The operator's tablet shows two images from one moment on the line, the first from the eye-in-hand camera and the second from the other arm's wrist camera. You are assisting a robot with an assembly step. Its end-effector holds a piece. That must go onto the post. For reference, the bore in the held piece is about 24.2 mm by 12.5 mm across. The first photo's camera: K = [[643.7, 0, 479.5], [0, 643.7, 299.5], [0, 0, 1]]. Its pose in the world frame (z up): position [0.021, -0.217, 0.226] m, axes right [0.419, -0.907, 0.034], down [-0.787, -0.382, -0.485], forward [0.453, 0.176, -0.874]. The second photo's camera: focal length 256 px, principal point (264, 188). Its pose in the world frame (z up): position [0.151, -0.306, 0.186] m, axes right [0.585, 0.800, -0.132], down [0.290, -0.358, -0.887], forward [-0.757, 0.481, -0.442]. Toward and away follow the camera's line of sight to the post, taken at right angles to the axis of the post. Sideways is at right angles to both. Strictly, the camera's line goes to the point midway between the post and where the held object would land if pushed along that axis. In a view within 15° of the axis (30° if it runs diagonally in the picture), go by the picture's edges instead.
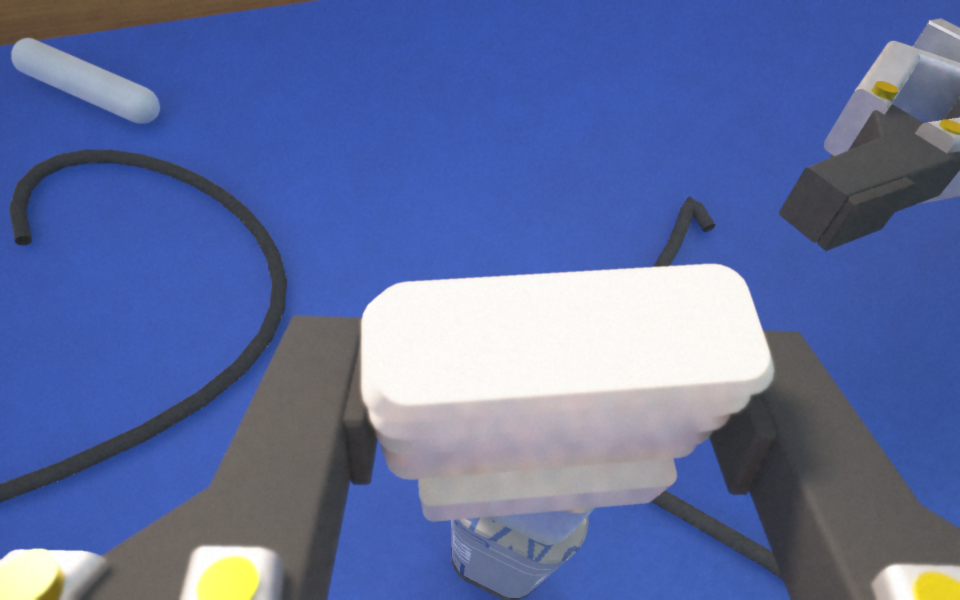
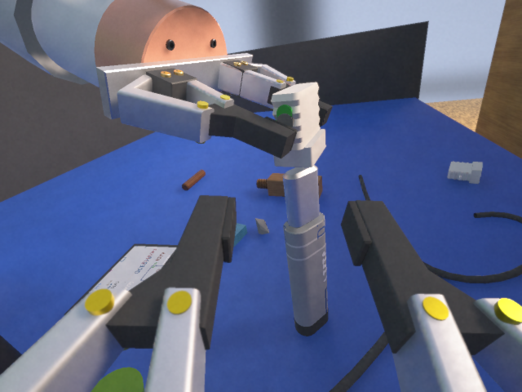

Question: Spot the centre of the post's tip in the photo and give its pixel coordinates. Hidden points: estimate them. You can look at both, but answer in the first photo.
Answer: (539, 456)
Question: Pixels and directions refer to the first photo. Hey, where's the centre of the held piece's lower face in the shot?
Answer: (531, 439)
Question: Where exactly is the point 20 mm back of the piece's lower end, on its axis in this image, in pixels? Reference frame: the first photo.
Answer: (549, 388)
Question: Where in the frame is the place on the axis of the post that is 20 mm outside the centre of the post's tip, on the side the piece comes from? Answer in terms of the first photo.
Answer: (557, 413)
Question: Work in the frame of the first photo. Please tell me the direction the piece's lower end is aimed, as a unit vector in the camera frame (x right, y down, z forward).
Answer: [-0.03, 0.48, 0.87]
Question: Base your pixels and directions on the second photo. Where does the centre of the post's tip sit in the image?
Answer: (300, 168)
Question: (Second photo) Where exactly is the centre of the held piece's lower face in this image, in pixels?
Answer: (301, 156)
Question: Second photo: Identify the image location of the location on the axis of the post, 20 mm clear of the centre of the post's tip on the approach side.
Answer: (297, 133)
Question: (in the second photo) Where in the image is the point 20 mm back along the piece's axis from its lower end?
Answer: (298, 119)
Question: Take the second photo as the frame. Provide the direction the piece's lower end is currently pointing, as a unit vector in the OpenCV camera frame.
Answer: [0.13, 0.89, 0.44]
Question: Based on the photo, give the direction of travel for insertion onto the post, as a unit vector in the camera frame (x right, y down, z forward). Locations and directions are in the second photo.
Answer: [0.13, 0.89, 0.44]
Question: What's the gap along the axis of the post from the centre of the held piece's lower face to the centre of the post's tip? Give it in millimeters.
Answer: 6.8 mm
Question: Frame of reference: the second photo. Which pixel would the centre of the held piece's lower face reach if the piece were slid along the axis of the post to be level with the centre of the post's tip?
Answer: (302, 167)
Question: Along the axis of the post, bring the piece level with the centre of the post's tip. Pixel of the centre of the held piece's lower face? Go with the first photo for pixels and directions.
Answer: (527, 452)
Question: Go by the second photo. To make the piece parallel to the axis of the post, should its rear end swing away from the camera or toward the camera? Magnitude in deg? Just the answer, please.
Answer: 0 degrees
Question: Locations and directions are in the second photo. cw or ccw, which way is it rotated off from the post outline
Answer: ccw
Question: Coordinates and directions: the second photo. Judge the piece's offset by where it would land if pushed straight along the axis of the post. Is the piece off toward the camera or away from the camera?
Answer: away from the camera
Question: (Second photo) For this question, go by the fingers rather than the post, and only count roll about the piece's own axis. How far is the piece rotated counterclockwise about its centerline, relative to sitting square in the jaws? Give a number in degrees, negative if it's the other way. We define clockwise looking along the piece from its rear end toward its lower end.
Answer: 6
